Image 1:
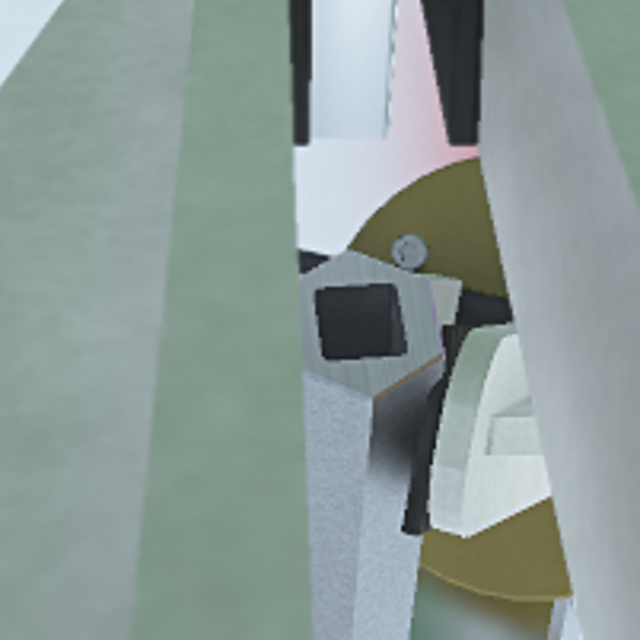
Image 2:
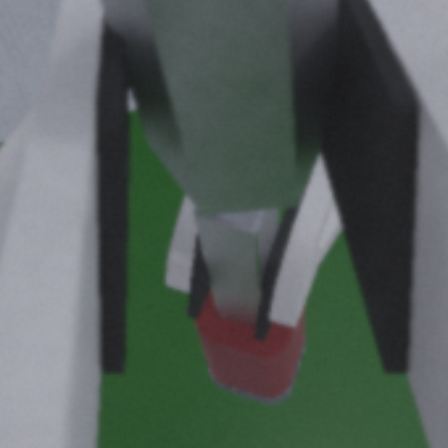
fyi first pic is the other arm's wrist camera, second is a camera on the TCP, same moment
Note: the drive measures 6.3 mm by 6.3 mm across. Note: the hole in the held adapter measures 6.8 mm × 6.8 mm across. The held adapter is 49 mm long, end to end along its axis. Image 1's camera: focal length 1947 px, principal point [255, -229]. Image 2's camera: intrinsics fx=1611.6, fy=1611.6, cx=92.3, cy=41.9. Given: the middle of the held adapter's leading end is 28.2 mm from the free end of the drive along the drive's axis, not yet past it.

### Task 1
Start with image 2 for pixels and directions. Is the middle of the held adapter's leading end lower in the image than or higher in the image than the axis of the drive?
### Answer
Lower
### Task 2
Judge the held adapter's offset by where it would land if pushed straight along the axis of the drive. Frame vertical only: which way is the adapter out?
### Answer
Toward the bottom
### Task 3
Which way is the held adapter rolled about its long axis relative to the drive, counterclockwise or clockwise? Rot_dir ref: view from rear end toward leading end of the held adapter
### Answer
Clockwise
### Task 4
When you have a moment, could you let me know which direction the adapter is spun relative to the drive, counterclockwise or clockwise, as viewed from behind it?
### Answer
Clockwise
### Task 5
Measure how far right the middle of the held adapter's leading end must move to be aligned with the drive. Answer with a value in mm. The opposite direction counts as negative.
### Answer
-1
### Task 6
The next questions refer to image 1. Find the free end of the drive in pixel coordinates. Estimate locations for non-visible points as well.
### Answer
[339, 107]
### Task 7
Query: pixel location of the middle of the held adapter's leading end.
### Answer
[360, 321]
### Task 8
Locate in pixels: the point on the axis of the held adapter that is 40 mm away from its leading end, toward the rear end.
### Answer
[339, 579]
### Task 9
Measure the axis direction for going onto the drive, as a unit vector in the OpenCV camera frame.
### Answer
[0.00, -0.77, -0.64]
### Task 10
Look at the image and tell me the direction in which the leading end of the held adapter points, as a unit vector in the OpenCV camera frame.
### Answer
[0.01, -0.77, -0.64]
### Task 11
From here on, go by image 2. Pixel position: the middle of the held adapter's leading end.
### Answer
[241, 134]
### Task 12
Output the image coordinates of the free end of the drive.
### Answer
[234, 191]
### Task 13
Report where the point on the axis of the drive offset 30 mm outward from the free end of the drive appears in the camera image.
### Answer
[220, 87]
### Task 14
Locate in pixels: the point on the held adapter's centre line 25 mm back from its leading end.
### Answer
[222, 14]
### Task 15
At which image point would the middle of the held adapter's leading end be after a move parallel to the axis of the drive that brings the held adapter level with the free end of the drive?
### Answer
[251, 224]
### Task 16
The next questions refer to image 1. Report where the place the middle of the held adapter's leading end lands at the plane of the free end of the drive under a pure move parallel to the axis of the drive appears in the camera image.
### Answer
[374, 78]
